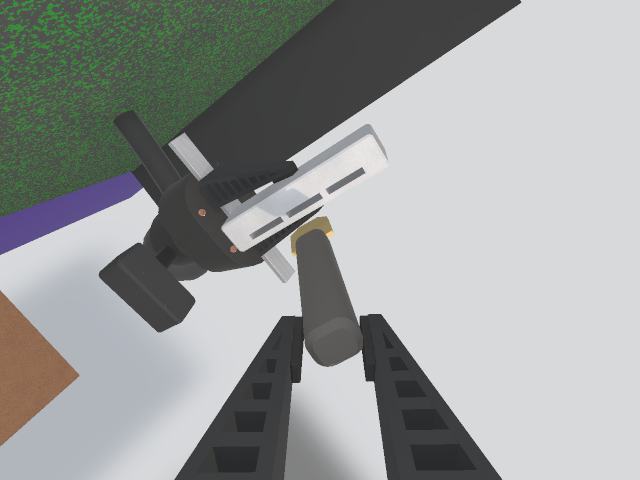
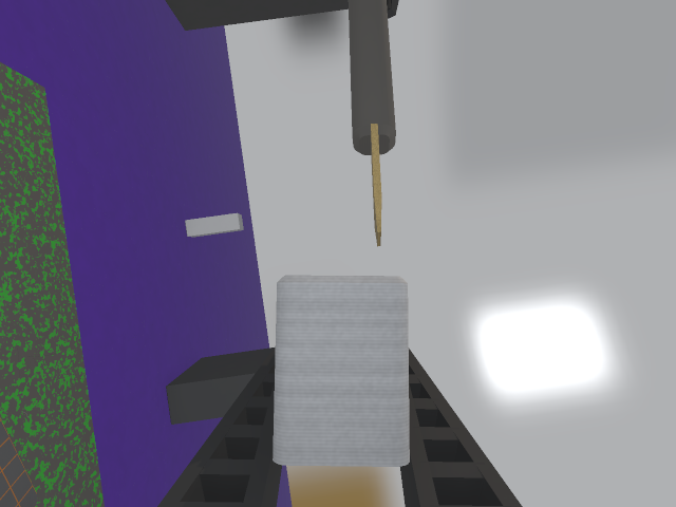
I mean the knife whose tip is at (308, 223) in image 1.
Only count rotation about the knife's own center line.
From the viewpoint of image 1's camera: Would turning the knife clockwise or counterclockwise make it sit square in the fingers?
Clockwise
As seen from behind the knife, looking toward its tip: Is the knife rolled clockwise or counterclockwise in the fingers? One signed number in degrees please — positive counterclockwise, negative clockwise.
27
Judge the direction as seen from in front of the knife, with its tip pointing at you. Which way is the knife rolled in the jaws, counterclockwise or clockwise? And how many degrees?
27° clockwise
